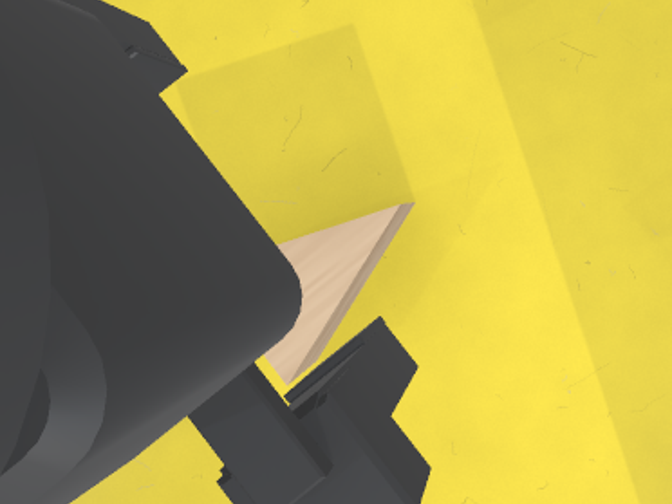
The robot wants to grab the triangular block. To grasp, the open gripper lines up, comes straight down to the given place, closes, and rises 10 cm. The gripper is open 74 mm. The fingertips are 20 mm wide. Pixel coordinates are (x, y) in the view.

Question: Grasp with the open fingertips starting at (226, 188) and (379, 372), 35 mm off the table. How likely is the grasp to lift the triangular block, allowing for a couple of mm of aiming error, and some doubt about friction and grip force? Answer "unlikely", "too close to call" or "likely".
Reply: too close to call
